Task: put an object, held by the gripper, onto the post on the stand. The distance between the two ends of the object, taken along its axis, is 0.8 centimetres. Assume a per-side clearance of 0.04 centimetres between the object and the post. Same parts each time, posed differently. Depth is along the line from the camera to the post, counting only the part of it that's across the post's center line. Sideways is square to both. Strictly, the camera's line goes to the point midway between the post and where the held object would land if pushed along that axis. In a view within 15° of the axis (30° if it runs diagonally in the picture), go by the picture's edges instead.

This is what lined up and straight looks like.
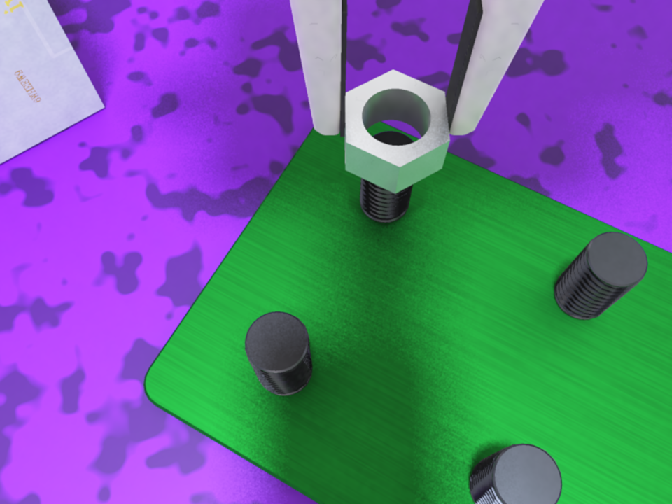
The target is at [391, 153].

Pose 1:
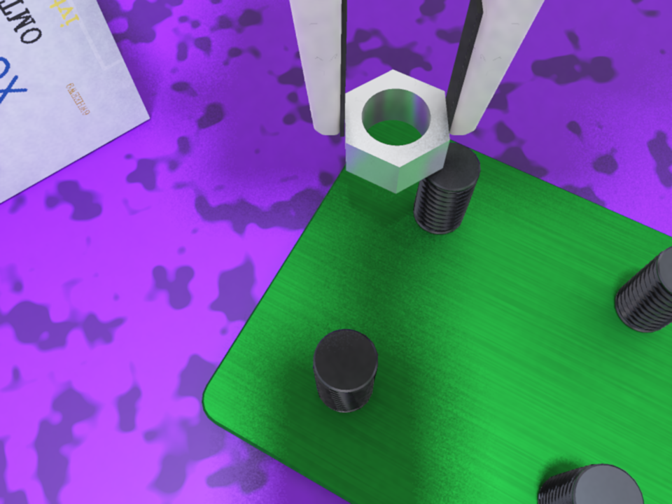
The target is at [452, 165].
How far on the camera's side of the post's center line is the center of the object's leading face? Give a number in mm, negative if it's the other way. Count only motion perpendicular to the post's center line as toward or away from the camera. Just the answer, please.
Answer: -0.4

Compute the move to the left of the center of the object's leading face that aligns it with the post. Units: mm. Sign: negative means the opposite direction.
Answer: -10.5

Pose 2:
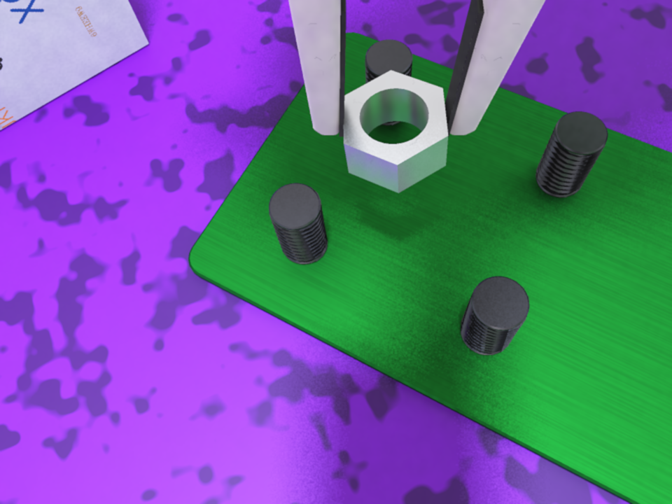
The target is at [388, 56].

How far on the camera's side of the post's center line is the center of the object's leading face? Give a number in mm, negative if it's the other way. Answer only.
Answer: 28.8

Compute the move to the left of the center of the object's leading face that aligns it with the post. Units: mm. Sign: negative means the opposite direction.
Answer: 1.6

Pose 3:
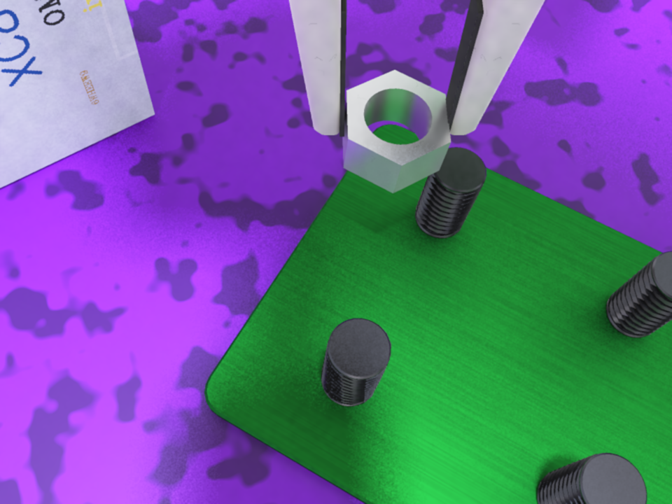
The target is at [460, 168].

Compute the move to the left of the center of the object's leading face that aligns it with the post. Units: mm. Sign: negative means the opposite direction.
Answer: -12.7

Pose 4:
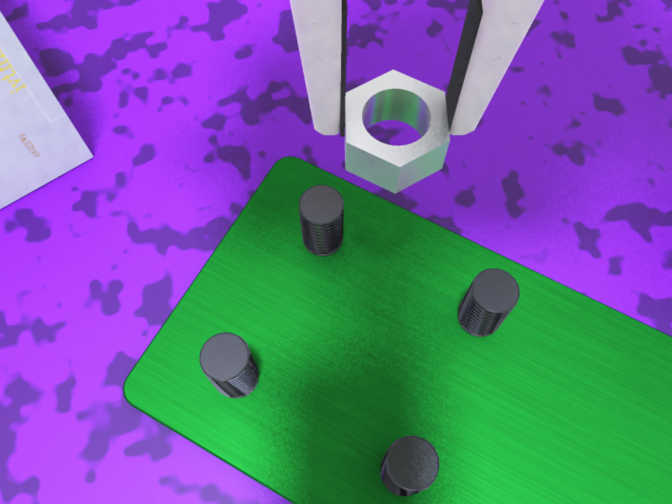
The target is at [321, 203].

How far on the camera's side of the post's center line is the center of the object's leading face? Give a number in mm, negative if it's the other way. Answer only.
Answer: 4.2

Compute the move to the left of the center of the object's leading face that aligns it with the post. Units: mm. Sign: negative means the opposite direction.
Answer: 12.9

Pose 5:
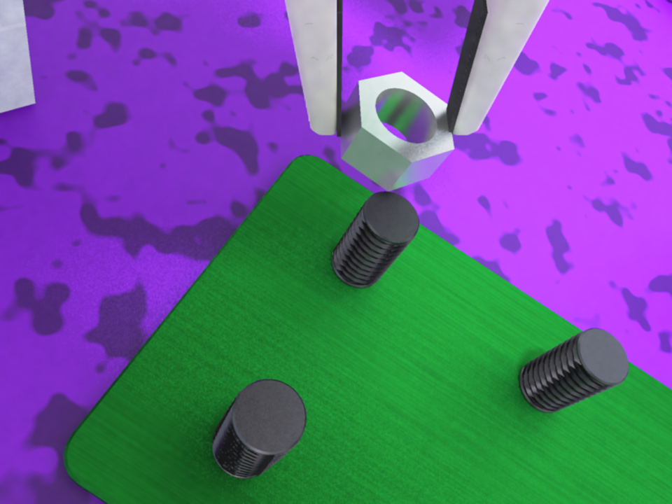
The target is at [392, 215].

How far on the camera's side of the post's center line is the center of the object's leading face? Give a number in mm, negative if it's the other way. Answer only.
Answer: -10.7

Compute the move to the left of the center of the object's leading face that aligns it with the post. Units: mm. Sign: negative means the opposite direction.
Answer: -7.5
